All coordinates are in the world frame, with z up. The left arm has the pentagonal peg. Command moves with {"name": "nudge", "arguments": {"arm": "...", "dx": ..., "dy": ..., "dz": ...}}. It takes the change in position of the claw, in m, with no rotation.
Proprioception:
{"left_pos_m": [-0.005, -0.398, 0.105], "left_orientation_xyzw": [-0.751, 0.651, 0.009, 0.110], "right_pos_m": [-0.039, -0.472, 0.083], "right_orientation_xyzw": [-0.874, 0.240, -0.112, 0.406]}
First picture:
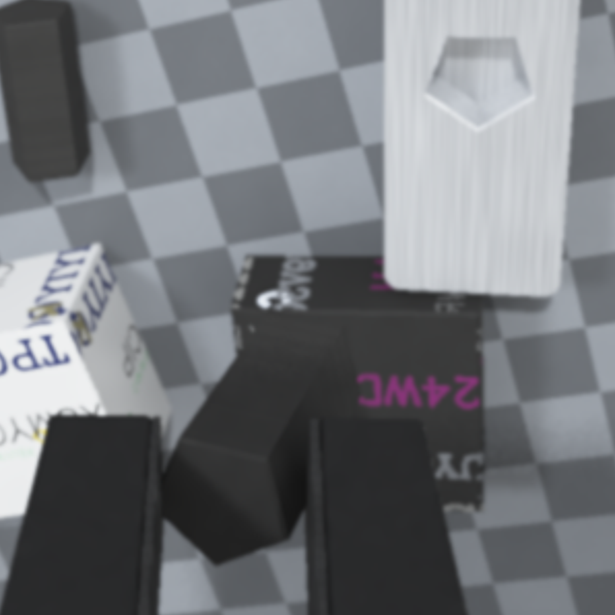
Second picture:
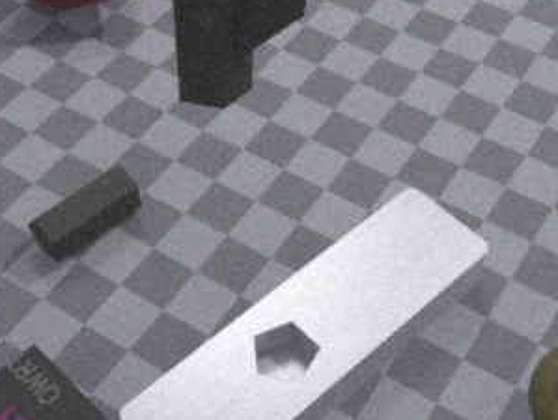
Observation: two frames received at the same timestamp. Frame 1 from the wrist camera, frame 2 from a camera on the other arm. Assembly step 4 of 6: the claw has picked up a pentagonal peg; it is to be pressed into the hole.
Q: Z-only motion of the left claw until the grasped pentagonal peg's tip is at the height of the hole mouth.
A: {"name": "nudge", "arguments": {"arm": "left", "dx": 0.000, "dy": 0.000, "dz": -0.070}}

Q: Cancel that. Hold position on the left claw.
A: {"name": "nudge", "arguments": {"arm": "left", "dx": 0.000, "dy": 0.000, "dz": 0.000}}
